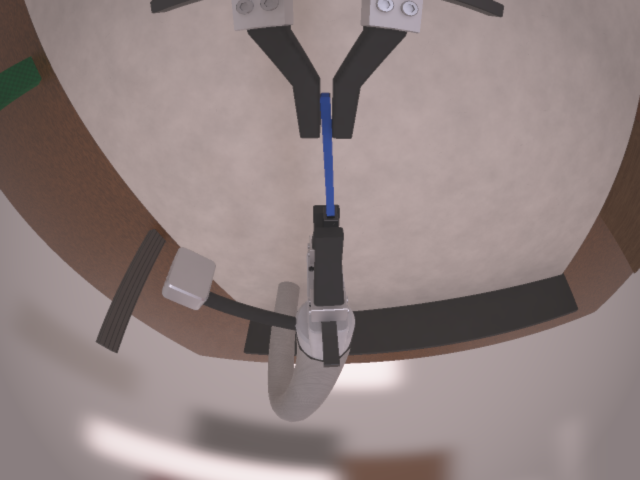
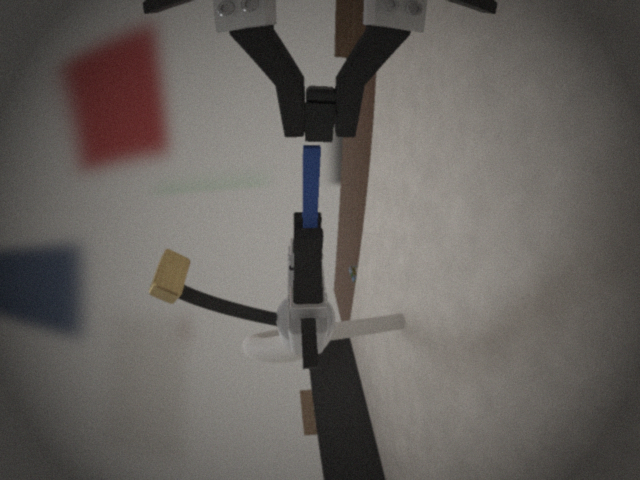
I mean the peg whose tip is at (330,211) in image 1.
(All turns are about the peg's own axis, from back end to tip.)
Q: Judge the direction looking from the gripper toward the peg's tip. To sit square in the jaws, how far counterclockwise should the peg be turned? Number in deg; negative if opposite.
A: 0
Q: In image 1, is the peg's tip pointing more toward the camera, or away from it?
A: Away
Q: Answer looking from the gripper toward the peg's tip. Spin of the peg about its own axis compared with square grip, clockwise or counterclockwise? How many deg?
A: 0 deg
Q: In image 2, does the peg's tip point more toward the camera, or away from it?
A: Toward
